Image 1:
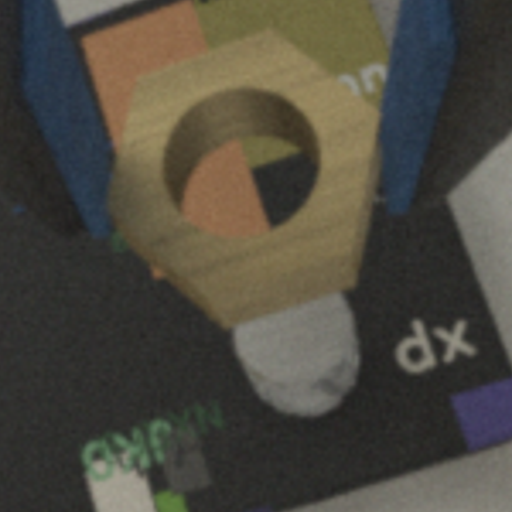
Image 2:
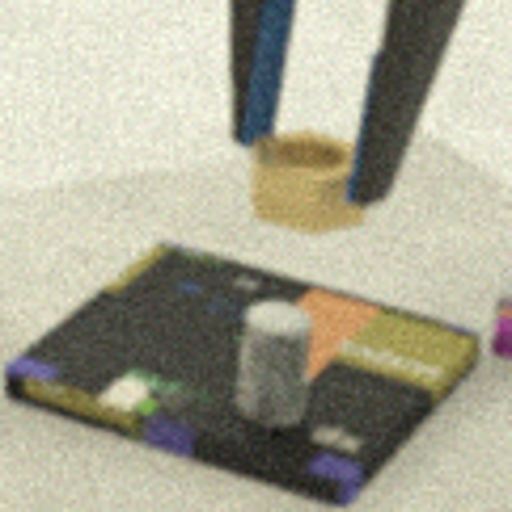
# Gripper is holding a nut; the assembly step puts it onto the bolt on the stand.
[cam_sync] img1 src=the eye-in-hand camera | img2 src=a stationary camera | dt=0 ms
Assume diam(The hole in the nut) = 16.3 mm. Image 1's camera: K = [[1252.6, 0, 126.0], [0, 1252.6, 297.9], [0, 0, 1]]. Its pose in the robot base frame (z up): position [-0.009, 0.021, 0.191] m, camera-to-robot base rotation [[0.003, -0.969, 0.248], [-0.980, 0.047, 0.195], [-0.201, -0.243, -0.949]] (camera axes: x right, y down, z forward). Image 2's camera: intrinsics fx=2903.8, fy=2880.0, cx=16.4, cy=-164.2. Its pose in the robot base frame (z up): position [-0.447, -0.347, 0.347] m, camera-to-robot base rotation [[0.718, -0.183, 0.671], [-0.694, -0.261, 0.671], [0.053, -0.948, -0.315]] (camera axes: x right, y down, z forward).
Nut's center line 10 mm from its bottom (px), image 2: x=309, y=168
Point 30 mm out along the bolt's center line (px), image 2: x=289, y=200
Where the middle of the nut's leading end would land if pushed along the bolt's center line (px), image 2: x=297, y=302
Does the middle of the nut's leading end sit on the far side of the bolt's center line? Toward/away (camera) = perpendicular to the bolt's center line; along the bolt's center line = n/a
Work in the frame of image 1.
Yes
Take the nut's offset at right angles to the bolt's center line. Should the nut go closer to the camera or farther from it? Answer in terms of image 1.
Closer
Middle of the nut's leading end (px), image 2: x=306, y=208
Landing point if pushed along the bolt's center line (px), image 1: x=274, y=263
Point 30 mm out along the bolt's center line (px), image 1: x=270, y=265
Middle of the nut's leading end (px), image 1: x=254, y=204
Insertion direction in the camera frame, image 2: [-0.05, 0.95, 0.31]
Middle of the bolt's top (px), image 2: x=279, y=317
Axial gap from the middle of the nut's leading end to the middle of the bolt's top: 25 mm
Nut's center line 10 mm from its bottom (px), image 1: x=244, y=173
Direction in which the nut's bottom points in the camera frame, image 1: [0.20, 0.25, 0.95]
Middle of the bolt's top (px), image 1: x=291, y=327
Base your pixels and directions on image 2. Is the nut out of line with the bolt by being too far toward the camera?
No
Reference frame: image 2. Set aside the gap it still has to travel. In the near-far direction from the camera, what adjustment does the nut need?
Move it nearer the camera.
